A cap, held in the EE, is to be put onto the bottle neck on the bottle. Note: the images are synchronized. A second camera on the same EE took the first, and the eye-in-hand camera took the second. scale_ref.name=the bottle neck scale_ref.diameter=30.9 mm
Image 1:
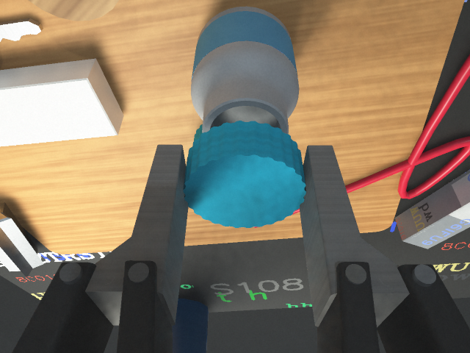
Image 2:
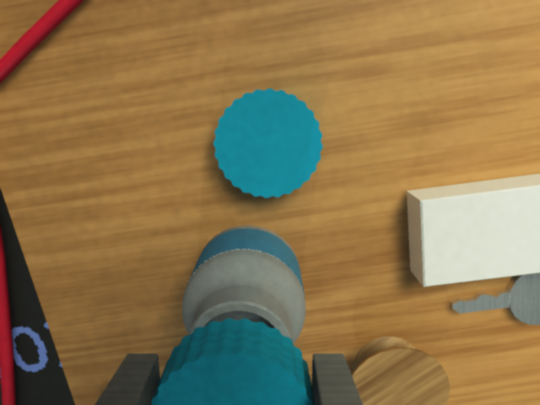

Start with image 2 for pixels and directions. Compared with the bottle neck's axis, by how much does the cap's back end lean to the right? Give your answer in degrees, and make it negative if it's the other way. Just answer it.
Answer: 0
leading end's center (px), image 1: (244,163)
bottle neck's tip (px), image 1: (245,133)
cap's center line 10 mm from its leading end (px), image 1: (244,187)
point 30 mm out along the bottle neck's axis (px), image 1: (246,202)
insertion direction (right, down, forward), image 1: [0.01, -0.77, 0.63]
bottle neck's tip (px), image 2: (239,349)
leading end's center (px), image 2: (237,383)
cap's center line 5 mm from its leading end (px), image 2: (235,397)
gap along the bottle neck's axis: 14 mm
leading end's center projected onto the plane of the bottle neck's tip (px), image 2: (241,349)
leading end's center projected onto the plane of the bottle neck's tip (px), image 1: (243,133)
